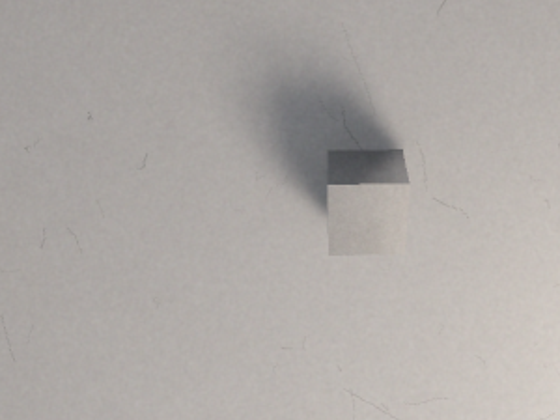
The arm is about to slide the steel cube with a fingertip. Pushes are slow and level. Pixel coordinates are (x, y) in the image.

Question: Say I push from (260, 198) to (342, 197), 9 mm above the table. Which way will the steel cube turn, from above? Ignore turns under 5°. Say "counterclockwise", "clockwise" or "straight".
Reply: straight
